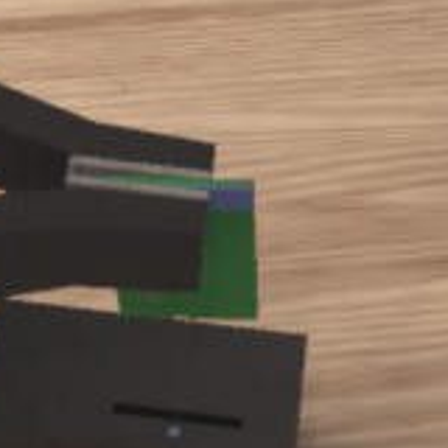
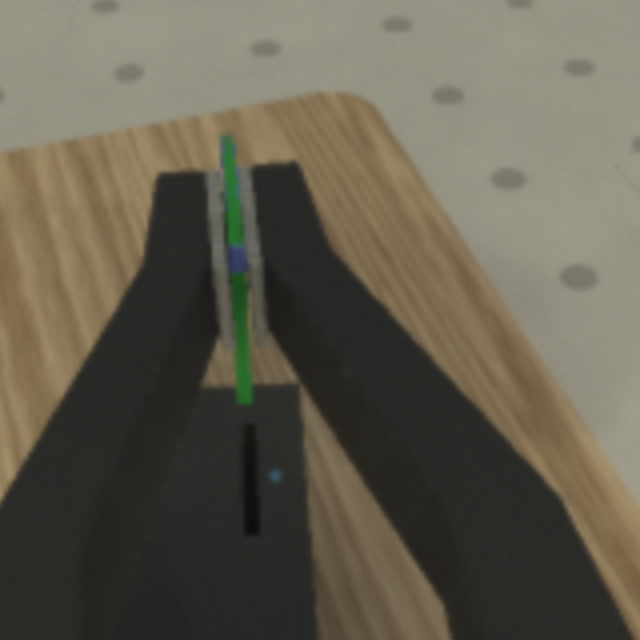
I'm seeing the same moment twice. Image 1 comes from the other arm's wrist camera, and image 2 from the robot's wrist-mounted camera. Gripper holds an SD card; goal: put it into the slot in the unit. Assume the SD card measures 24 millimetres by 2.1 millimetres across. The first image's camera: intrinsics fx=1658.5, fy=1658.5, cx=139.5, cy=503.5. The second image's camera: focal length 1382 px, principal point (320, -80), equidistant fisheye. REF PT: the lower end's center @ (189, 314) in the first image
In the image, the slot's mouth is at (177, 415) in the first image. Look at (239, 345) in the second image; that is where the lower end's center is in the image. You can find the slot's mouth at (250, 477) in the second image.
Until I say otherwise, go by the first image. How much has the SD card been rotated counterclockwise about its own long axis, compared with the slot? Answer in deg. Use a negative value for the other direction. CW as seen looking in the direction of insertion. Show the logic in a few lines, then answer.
Across its lower end, its midline runs from (120, 311) to (258, 317)
Matched to the slot, that would run from (121, 309) to (257, 320)
So it's rolled about 3° counterclockwise
So: 3
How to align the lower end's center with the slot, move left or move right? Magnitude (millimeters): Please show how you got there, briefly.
Lower end at (189, 314), slot at (177, 415)
Gap along the axis ≈ 29.0 mm
Pushed straight in, it lands at (188, 417)
Its miss has a component of 10.9 px right
Scale that way ≈ 5.33 px/mm
Offset = 10.9 / 5.33 = 2.0 mm
So: left, 2.0 mm
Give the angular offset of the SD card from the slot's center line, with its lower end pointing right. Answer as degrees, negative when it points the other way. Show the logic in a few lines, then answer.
Lower end at (189, 314)
30 mm back along its center line: (178, 190)
If it were straight, that would be at (190, 188)
The difference has a component of 11.9 px left
At about 6.32 px/mm, that's 11.9 / 6.32 = 1.9 mm
Its top leans asin(1.9 / 30) = 4° that way, so its lower end points right
So: 4
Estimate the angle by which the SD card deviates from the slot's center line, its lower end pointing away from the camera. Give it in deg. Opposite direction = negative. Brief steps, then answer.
If it were straight, the SD card would be seen about 41° from end-on
It's seen about 41° from end-on
Its top leans 41 - 41 = 0°
So: 0
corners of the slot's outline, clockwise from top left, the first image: (114, 402), (243, 418), (241, 429), (112, 413)
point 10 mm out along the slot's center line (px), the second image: (246, 437)
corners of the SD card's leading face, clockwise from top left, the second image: (227, 290), (240, 289), (252, 404), (238, 405)
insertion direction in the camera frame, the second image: [0.02, 0.89, 0.45]
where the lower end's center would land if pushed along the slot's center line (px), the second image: (249, 468)
